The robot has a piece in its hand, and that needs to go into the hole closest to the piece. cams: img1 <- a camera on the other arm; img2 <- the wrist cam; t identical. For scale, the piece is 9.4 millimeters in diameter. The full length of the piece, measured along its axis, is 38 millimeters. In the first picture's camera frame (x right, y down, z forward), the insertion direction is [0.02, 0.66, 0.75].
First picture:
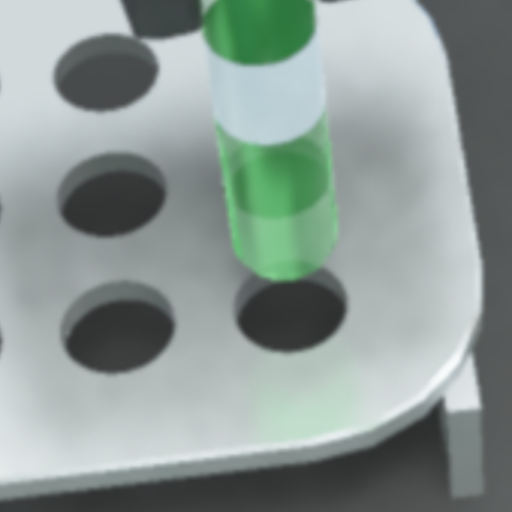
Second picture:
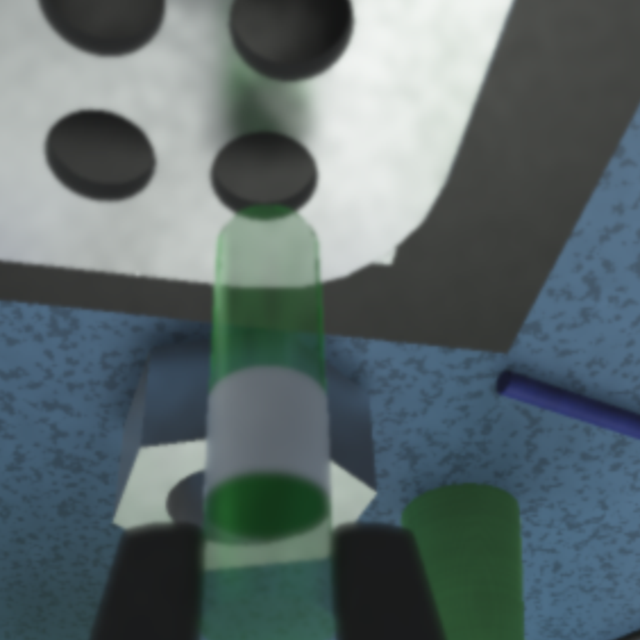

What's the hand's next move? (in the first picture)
It's lined up and straight, so guide it straight in.

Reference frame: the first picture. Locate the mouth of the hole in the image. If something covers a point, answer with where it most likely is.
[290, 306]

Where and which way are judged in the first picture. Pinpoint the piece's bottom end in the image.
[286, 241]

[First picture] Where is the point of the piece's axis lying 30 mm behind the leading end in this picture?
[258, 12]

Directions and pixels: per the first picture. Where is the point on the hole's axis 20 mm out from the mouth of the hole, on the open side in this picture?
[272, 167]

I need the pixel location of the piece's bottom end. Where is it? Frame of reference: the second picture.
[267, 241]

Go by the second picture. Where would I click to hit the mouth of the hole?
[264, 178]

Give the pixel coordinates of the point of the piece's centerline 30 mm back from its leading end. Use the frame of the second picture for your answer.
[267, 522]

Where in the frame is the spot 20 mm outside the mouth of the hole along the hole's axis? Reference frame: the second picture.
[263, 328]

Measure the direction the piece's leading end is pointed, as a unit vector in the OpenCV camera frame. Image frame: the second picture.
[0.00, -0.81, 0.59]

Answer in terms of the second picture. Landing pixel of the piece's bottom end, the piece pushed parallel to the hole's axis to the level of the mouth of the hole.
[268, 176]

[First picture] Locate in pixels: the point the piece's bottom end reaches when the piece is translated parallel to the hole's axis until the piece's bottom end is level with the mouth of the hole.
[294, 304]
